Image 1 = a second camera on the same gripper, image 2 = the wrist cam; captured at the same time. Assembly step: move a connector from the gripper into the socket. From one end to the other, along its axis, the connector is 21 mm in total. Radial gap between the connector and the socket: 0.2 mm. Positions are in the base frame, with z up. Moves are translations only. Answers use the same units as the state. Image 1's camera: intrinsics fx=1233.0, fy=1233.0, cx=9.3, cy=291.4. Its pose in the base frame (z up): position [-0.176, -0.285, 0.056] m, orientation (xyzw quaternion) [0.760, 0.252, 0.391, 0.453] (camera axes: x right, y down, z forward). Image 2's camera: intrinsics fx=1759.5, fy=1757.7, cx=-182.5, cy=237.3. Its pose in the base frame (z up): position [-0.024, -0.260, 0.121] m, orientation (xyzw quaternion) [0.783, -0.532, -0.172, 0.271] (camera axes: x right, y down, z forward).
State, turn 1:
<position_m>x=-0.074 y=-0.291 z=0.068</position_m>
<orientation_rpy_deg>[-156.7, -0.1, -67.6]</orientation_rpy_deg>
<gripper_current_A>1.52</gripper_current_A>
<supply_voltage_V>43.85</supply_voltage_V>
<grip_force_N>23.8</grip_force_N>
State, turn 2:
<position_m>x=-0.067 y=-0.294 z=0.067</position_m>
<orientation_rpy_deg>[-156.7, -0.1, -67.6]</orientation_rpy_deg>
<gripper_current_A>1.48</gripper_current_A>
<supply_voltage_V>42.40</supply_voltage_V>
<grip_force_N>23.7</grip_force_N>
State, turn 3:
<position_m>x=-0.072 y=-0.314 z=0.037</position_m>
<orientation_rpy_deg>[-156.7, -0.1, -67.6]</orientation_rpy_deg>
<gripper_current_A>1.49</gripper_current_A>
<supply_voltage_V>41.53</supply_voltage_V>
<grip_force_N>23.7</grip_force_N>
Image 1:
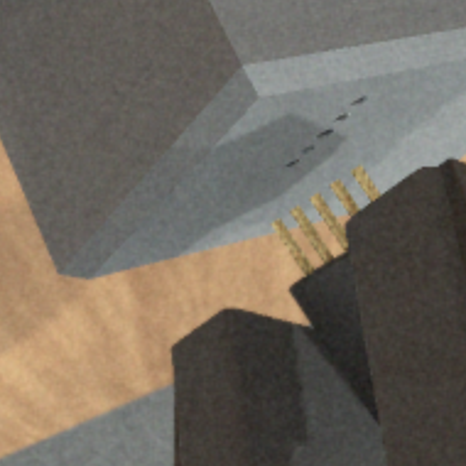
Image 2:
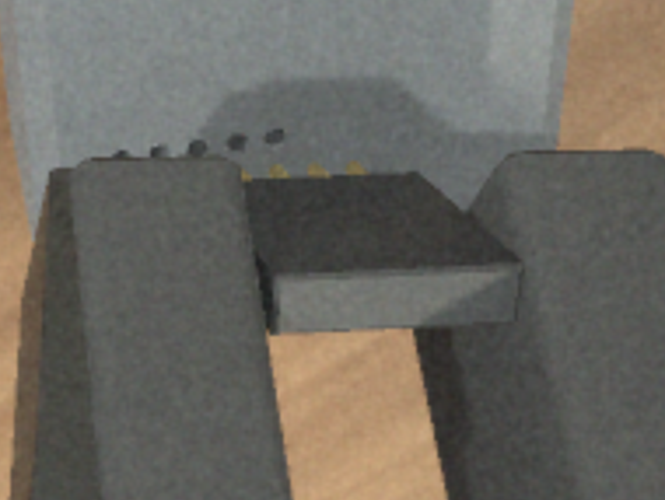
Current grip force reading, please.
23.7 N
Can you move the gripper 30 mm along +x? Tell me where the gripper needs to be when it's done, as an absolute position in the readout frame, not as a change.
x=-0.042 y=-0.314 z=0.037
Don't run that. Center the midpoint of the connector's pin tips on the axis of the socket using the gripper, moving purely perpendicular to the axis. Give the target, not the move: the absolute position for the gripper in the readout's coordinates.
x=-0.074 y=-0.310 z=0.037
